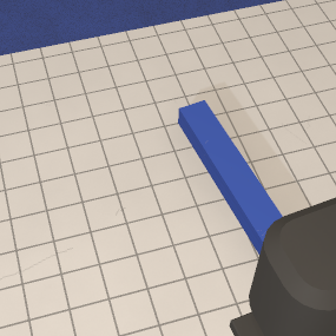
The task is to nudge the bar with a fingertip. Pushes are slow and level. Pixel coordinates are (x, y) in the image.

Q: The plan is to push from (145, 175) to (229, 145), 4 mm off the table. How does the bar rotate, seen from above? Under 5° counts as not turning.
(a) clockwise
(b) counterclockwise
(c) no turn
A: a
